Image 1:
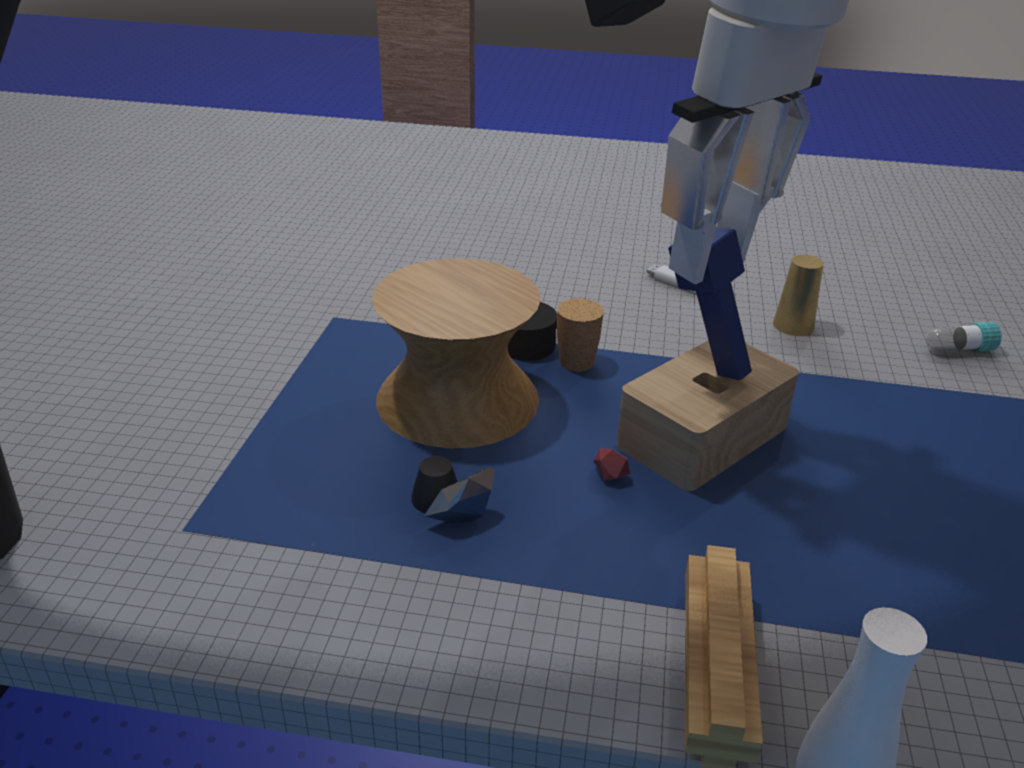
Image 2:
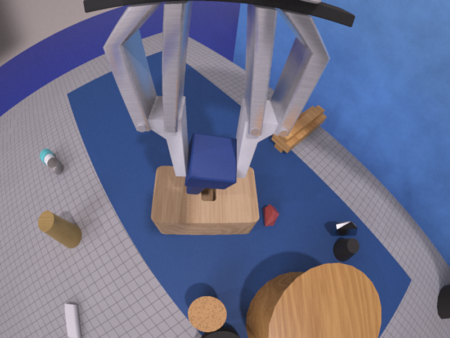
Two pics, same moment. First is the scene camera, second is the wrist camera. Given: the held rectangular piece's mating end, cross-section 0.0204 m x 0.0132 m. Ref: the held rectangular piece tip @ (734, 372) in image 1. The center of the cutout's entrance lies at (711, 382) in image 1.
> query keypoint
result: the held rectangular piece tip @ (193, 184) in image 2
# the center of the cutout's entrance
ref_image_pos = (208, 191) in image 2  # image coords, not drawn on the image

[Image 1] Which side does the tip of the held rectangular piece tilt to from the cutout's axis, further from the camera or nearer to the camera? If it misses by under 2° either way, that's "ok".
ok
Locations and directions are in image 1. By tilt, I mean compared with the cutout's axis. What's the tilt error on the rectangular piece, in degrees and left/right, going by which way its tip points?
20° right
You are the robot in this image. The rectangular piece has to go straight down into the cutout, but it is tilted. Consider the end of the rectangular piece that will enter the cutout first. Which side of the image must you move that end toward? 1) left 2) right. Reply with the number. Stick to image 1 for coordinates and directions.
1
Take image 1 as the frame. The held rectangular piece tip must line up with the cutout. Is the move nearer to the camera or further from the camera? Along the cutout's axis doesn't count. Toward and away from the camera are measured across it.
nearer
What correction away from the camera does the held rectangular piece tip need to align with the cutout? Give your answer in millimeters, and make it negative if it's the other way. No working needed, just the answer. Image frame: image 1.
-10.3
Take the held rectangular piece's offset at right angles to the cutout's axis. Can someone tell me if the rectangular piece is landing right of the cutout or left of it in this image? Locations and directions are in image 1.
It's landing right of it.
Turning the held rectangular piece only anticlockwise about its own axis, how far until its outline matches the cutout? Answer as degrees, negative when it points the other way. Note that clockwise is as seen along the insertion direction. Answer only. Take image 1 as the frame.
1
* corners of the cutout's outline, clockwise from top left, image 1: (690, 379), (704, 371), (732, 386), (718, 394)
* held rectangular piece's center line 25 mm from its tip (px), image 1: (726, 338)
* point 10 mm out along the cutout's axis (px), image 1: (713, 369)
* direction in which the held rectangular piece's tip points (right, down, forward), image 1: [0.31, 0.84, 0.45]
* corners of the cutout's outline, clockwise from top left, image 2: (201, 181), (215, 181), (216, 201), (201, 201)
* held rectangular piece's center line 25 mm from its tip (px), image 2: (197, 179)
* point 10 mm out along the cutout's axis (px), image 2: (208, 186)
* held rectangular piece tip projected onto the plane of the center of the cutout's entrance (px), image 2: (193, 186)
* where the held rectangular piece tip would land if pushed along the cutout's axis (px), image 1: (733, 377)
